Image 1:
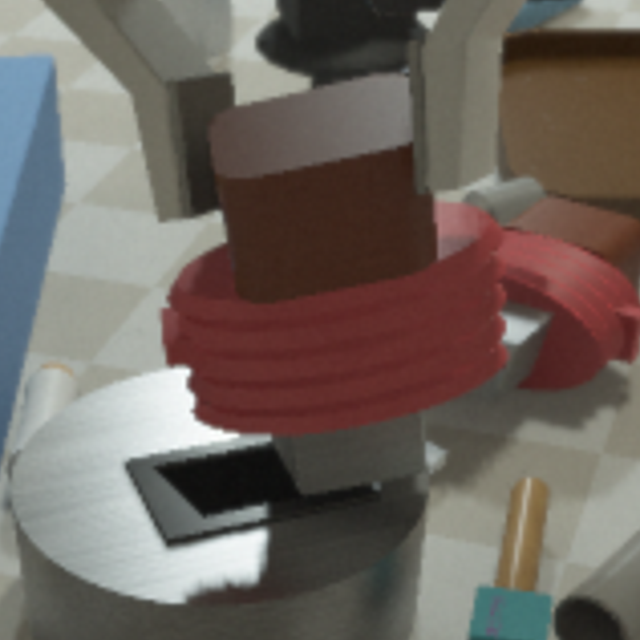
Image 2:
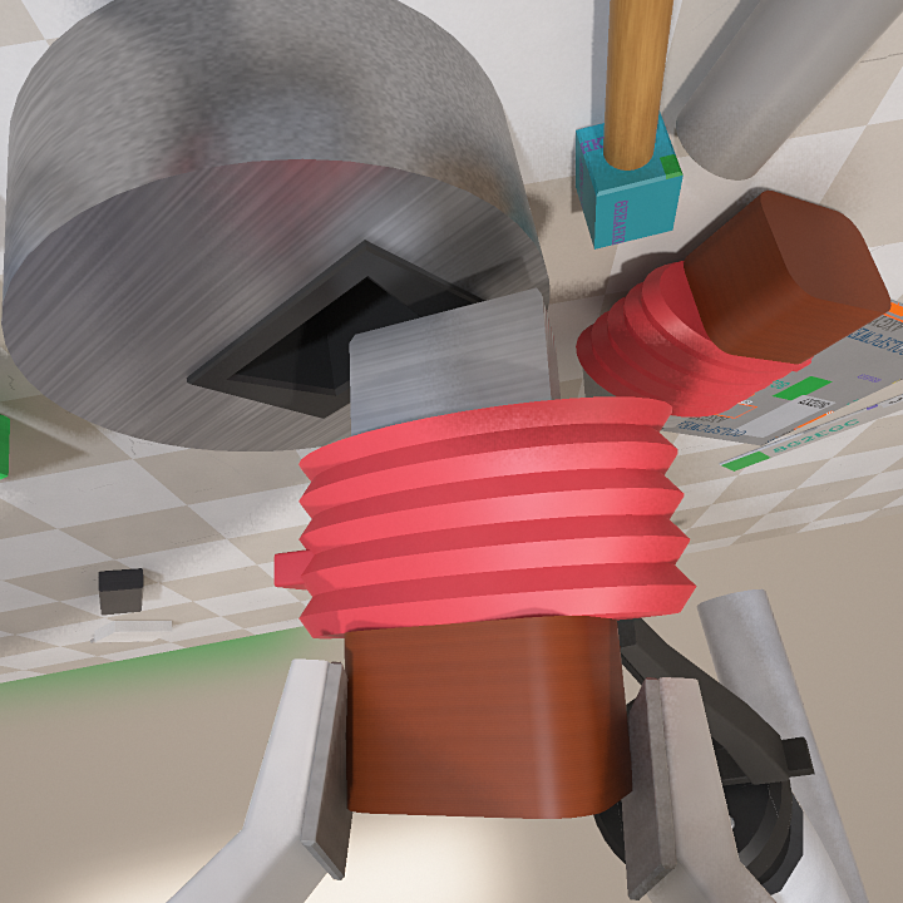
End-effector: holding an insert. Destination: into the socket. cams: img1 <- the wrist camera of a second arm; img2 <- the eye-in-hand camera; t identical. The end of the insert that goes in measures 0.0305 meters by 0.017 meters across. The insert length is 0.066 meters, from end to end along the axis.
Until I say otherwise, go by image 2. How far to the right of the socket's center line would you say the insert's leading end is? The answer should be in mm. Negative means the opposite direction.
19.5
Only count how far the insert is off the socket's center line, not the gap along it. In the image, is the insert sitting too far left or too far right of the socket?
Right
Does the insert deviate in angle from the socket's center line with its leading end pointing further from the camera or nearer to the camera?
nearer
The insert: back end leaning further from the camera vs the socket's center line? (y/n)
yes
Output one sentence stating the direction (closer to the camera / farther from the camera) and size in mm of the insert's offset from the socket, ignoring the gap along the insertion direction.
The insert is 6.2 mm closer to the camera.
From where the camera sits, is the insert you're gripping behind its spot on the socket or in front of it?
In front
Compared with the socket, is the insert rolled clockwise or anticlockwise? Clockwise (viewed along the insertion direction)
clockwise
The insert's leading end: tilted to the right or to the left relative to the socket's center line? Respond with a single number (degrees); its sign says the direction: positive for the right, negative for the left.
7
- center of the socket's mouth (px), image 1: (249, 476)
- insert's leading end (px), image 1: (356, 459)
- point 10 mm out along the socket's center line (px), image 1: (249, 431)
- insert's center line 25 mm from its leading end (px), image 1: (342, 346)
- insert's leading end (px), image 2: (464, 332)
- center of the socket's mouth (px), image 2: (341, 349)
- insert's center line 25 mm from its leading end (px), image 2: (474, 492)
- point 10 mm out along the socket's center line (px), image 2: (349, 405)
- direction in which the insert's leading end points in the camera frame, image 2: [-0.05, -0.96, 0.26]
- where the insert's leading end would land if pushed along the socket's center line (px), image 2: (459, 308)
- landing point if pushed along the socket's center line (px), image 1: (355, 477)
